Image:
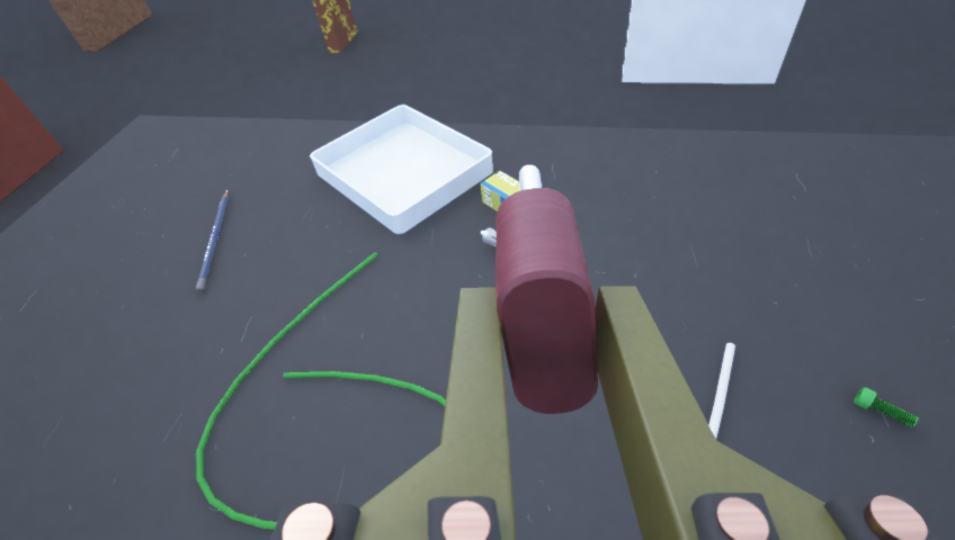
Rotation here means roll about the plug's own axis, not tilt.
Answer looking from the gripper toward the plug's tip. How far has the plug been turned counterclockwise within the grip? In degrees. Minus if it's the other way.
10
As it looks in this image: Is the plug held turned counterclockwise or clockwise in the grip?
counterclockwise
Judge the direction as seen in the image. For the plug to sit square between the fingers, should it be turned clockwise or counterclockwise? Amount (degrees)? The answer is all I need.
clockwise, 10°
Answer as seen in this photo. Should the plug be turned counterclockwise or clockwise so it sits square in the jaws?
clockwise
